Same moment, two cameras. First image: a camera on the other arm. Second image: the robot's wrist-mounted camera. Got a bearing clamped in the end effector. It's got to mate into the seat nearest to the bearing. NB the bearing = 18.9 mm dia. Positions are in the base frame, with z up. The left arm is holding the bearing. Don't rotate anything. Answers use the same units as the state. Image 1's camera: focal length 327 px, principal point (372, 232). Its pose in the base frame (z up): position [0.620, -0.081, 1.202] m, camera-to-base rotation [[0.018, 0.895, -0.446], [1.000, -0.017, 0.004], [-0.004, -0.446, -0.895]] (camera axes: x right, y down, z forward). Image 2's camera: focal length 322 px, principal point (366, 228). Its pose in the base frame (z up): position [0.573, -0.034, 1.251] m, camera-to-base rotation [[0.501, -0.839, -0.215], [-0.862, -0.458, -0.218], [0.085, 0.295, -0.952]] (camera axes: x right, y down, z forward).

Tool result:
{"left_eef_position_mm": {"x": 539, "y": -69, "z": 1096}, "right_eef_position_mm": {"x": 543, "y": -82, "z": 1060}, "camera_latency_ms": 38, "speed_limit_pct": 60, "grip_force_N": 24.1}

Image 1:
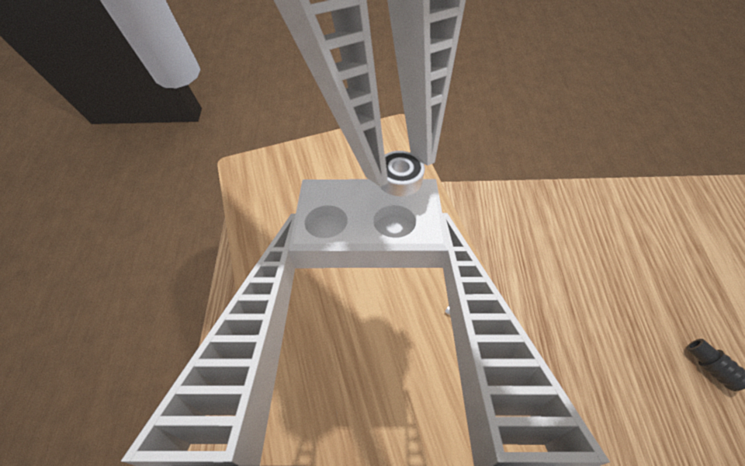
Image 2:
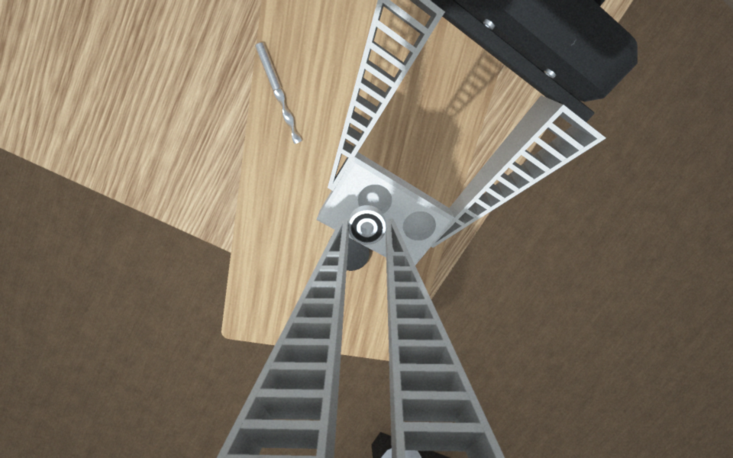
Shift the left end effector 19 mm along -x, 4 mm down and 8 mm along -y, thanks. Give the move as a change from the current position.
{"x": -19, "y": -8, "z": -4}
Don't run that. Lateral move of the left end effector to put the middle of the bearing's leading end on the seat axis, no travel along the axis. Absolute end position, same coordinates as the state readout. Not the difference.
{"x": 545, "y": -70, "z": 1097}
